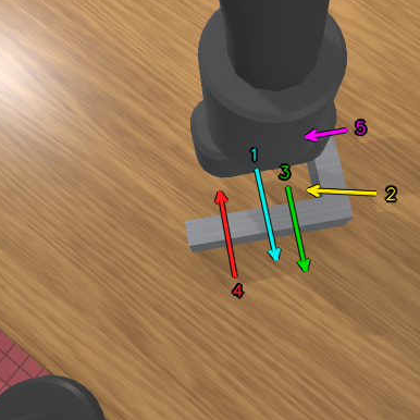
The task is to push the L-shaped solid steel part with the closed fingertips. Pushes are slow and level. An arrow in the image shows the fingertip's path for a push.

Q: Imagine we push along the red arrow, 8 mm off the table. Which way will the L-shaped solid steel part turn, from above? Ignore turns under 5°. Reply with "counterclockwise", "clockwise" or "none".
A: clockwise
